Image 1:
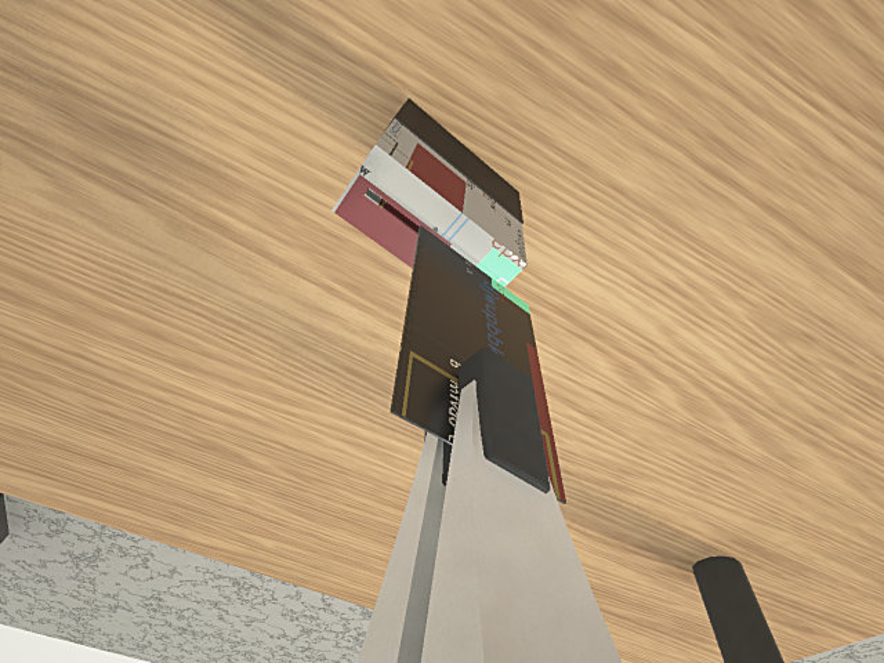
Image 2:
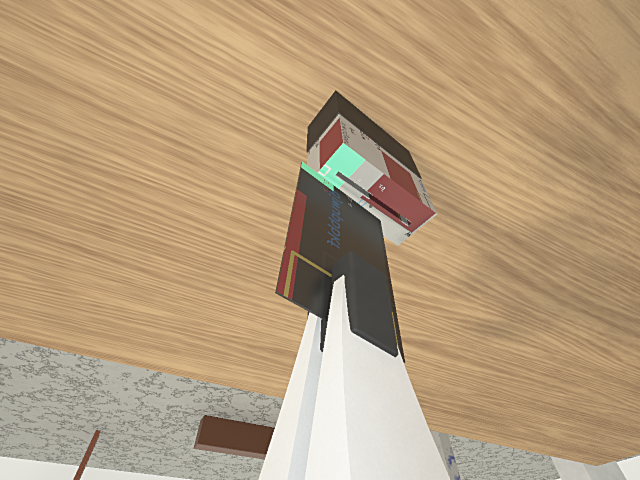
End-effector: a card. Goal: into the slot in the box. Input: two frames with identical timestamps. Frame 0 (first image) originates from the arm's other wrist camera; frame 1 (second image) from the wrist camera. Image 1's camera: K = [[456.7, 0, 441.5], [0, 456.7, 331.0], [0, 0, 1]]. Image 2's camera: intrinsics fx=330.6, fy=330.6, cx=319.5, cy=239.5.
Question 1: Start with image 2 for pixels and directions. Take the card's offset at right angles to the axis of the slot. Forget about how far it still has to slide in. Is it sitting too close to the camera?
Yes

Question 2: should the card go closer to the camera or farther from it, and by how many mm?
farther from the camera, 13 mm

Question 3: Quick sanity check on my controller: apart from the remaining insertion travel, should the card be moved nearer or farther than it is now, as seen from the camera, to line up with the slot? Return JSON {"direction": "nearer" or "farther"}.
{"direction": "farther"}

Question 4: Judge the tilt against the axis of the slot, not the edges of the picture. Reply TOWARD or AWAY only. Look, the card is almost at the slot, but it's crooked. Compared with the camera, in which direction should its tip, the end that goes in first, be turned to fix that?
TOWARD

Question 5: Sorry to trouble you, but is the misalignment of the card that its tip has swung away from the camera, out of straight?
Yes

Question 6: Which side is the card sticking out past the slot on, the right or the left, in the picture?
left

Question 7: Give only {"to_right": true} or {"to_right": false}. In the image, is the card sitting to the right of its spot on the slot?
{"to_right": false}

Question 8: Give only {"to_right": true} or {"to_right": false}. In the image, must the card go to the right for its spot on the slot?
{"to_right": true}

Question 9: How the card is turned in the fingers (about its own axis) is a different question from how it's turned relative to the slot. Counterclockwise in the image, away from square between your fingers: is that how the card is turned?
Yes

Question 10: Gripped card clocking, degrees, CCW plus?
+2°

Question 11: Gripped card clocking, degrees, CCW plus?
+2°

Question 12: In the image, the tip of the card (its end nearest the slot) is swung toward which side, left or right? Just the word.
right

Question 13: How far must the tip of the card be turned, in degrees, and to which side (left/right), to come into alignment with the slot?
2 degrees, left

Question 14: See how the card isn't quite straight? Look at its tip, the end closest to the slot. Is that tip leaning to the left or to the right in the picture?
Right
